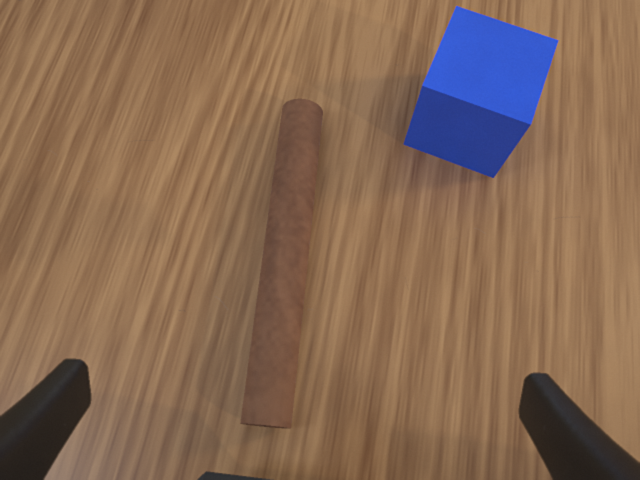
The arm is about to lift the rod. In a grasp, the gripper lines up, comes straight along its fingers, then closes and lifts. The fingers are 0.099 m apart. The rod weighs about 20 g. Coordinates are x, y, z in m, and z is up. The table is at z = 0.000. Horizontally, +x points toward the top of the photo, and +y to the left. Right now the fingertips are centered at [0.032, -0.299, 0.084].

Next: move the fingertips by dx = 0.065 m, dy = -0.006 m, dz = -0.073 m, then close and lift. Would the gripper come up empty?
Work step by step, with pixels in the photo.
Open fingertips: [198, 235] and [446, 243]
Their height above the table: 0.010 m
Way in: clear.
The fingers overlap it by 0.015 m from their tips.
Width at the pads: 0.017 m
Once gripped, the pads press on it head-on.
Weight: about 20 g
Center of mass: [286, 251]
The pads can hold that.
Answer: No
